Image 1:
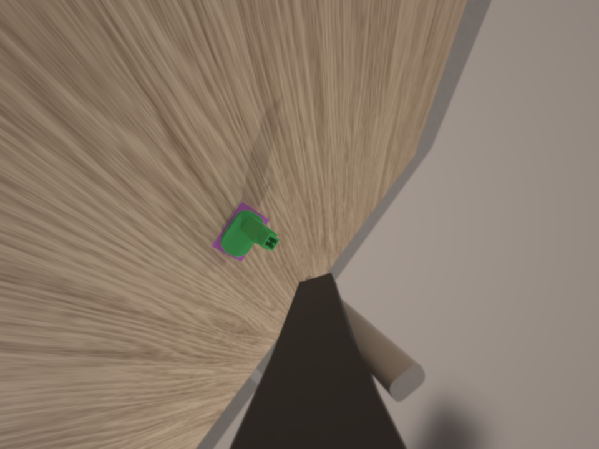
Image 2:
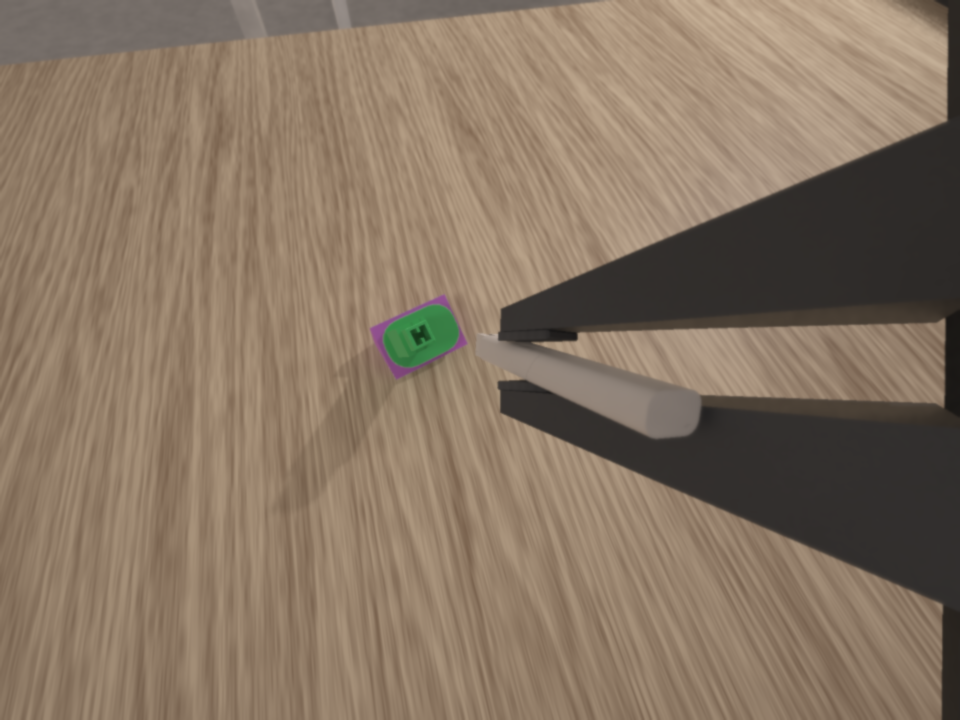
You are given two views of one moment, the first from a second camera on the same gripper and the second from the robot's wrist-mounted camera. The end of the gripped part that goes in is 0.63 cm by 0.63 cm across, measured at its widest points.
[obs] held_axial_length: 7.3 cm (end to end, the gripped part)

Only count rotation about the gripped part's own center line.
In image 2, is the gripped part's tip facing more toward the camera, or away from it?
away
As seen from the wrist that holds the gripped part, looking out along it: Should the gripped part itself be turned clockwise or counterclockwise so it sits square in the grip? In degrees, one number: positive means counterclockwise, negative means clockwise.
0
